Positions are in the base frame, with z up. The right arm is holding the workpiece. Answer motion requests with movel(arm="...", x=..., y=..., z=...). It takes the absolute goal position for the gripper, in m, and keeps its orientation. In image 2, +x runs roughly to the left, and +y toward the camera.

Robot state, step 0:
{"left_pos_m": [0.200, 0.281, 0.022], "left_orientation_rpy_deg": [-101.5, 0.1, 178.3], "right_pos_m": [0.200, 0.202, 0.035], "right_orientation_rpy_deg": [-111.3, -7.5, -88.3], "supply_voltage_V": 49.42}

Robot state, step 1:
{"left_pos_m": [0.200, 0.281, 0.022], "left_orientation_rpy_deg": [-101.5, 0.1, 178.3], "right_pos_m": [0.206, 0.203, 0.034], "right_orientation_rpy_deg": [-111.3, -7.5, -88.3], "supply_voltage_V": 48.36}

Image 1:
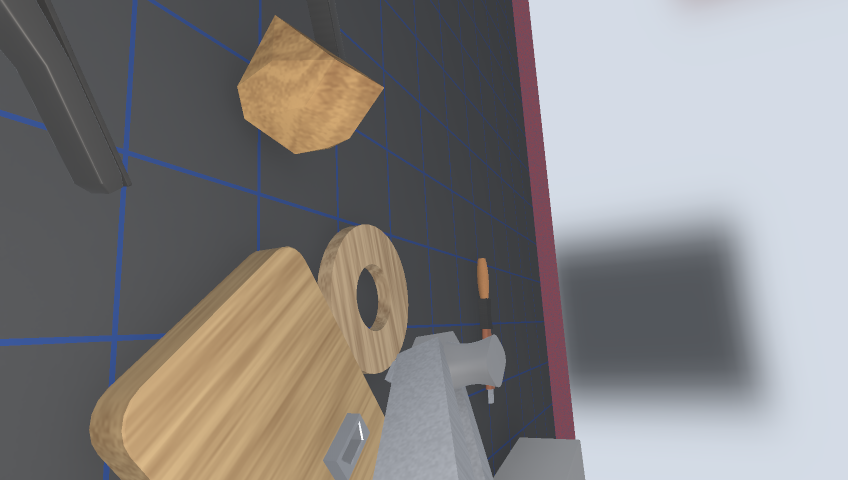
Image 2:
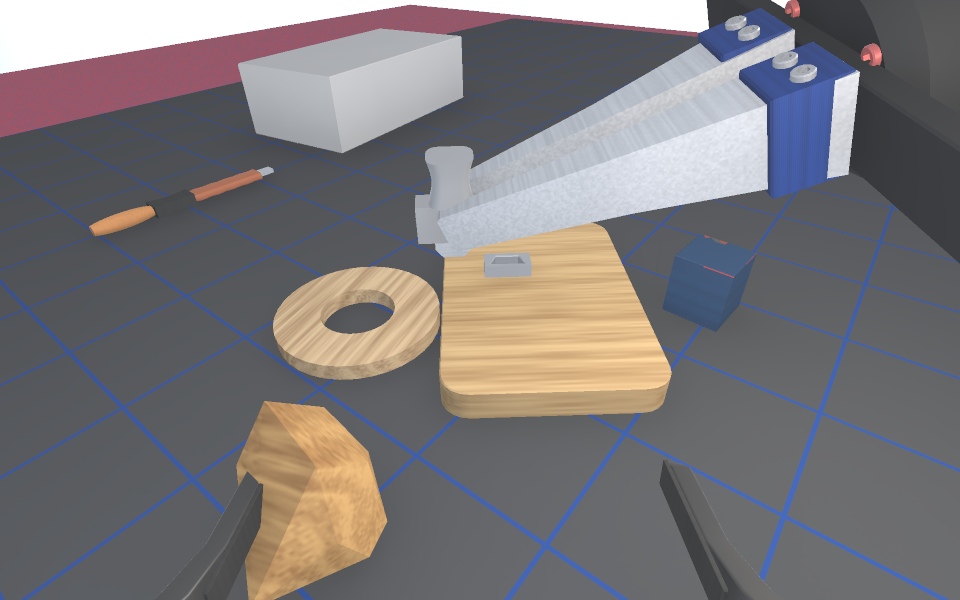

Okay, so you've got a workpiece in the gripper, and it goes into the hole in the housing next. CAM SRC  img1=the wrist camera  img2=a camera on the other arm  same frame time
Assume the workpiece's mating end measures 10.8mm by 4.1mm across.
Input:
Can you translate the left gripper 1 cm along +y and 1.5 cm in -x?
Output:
movel(arm="left", x=0.185, y=0.291, z=0.022)

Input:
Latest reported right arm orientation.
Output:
[-111.3, -7.5, -88.3]

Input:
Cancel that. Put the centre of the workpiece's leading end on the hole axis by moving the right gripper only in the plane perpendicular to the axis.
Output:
movel(arm="right", x=0.189, y=0.193, z=0.034)
